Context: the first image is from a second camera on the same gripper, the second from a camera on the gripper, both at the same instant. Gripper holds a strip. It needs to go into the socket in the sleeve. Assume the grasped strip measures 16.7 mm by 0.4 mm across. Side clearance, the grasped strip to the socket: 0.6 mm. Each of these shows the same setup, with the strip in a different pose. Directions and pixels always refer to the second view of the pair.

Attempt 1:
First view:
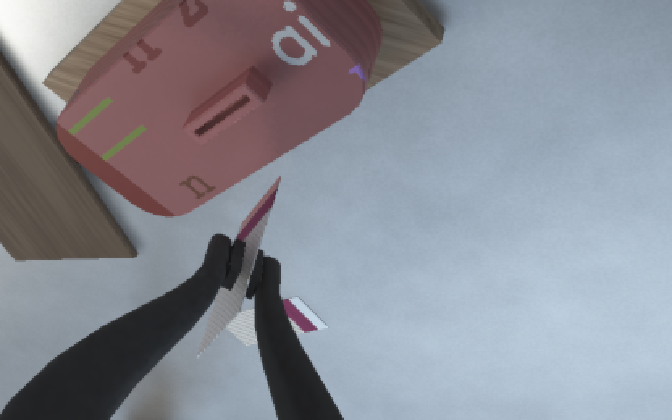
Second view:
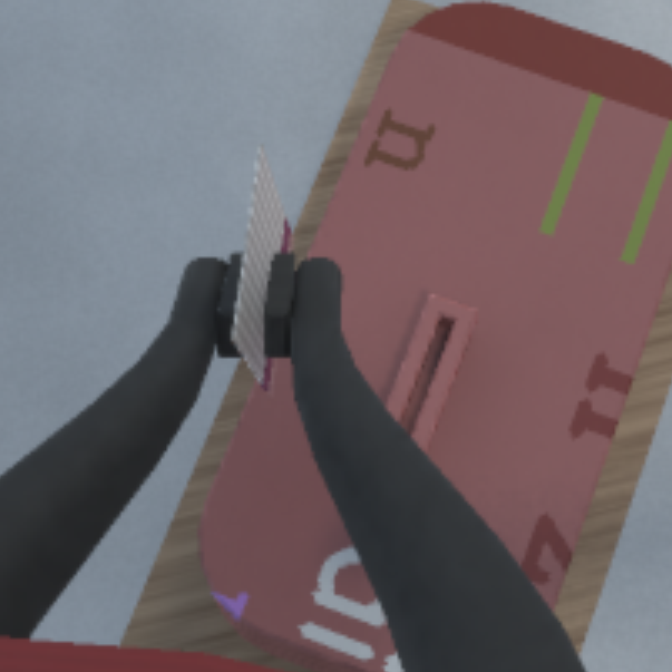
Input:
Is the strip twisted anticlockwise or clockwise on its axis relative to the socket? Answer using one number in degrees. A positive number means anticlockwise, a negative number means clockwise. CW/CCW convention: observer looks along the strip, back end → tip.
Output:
+14

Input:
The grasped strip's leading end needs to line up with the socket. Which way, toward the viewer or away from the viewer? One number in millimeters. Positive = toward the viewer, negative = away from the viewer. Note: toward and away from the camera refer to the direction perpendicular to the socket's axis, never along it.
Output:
+5

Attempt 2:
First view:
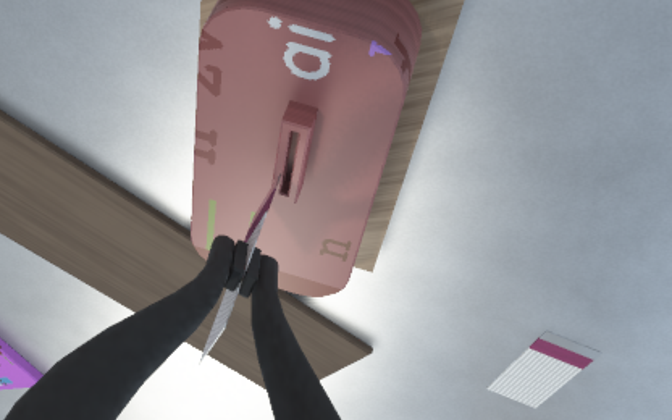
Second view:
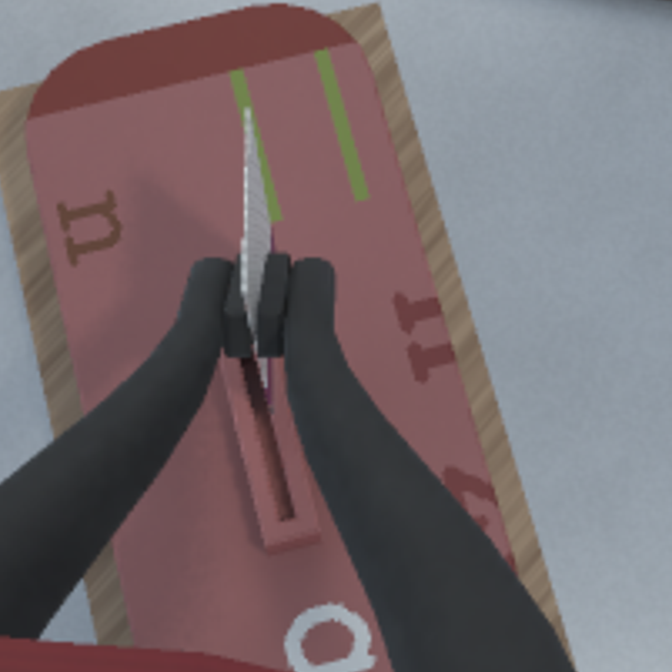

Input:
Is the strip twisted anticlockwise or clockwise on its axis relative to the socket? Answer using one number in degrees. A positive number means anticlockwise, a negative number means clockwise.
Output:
-15

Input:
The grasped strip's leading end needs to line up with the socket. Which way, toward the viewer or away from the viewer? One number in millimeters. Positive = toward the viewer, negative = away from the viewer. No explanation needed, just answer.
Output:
+10

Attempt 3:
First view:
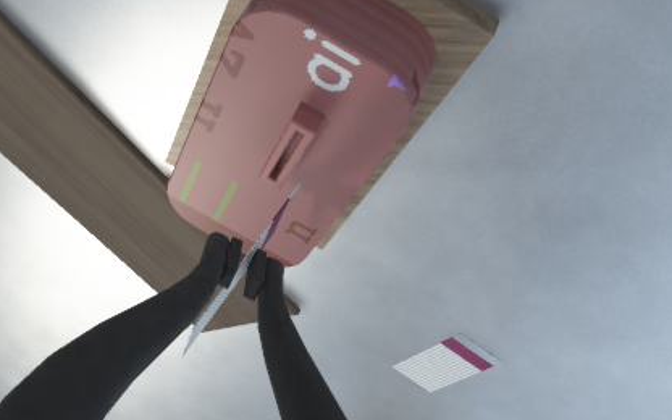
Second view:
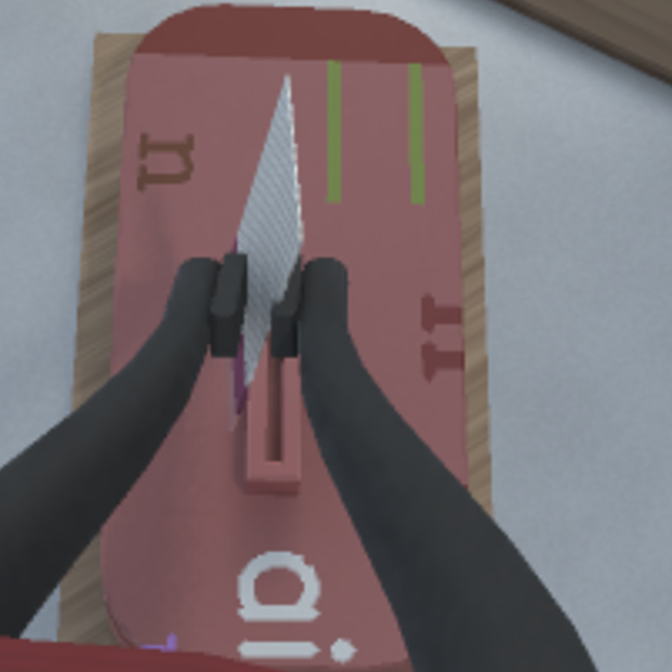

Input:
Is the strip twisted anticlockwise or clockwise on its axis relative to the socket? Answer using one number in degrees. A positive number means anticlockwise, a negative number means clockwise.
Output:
+4

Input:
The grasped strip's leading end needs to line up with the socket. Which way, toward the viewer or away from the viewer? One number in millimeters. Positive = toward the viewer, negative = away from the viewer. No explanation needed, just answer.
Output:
-2

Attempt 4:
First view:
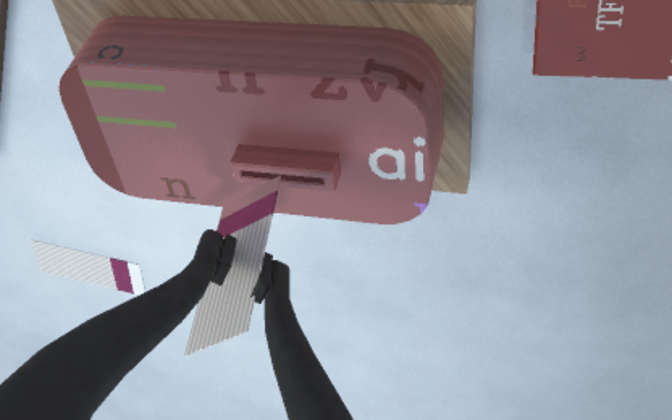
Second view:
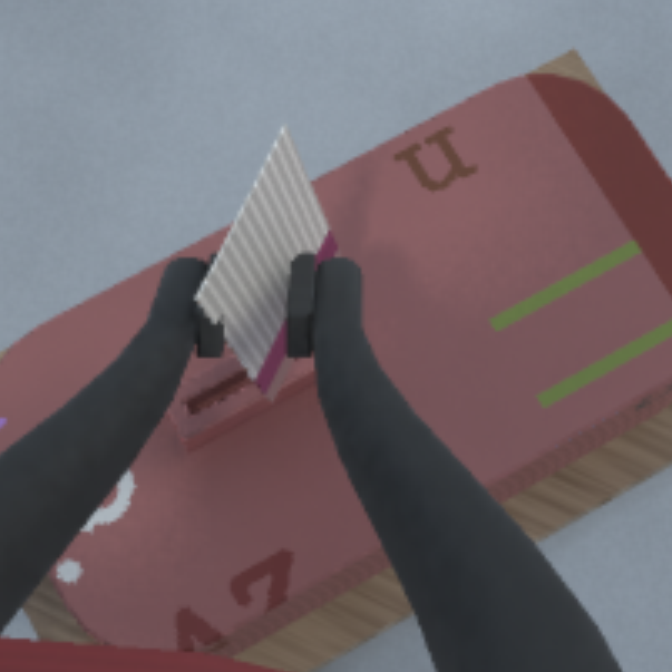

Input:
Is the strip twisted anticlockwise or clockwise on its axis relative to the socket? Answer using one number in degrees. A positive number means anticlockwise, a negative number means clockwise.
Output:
+35

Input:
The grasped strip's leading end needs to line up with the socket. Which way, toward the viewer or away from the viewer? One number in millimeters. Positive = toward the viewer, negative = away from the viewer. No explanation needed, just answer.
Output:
+2

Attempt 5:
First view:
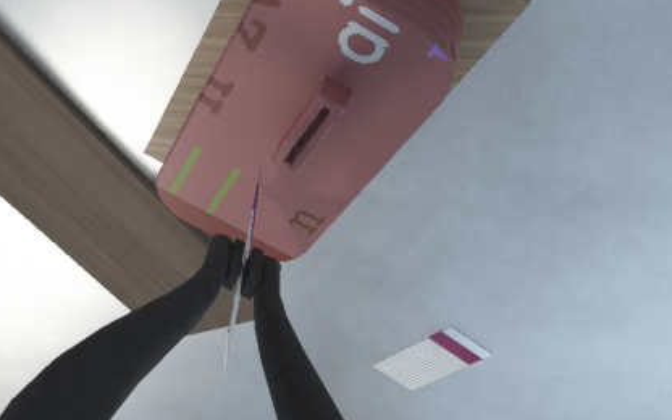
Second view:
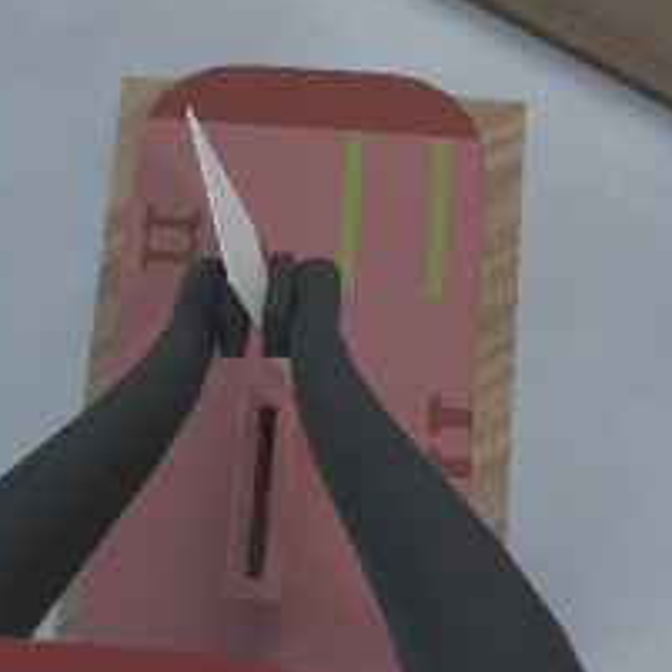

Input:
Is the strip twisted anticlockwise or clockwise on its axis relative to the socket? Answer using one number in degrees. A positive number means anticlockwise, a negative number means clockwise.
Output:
+19

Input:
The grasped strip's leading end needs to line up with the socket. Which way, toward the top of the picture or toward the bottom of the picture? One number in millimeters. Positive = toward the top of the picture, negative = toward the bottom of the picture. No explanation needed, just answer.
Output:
-15

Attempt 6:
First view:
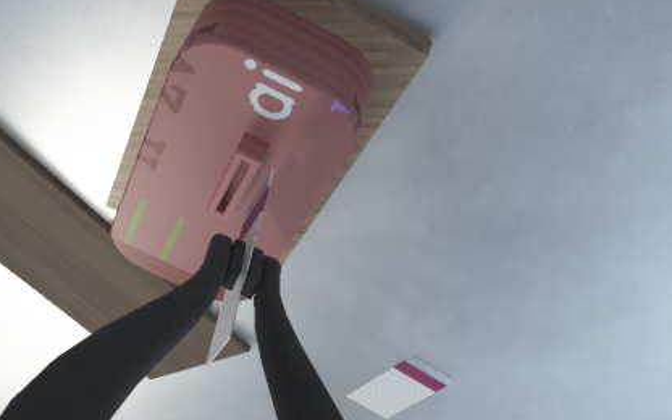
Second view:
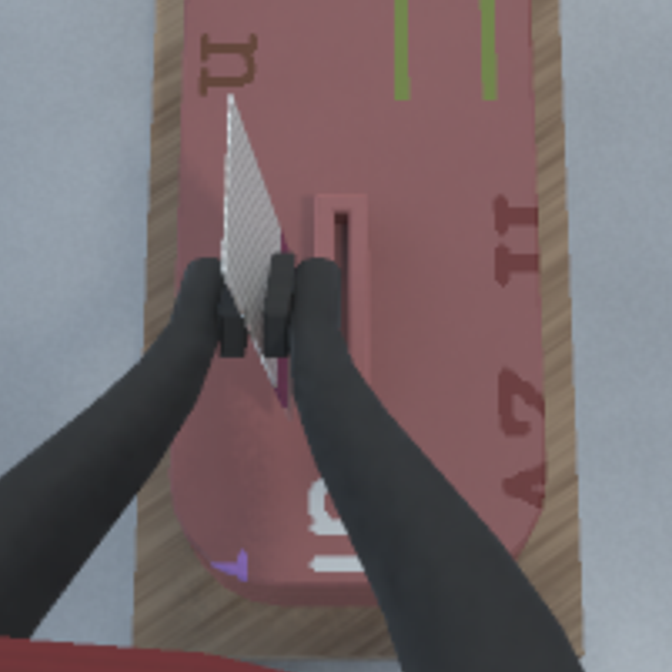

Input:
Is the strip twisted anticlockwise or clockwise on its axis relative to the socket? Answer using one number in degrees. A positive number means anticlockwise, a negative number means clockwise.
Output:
0

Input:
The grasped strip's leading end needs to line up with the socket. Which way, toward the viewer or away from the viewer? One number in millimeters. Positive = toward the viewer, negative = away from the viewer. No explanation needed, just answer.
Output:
-6
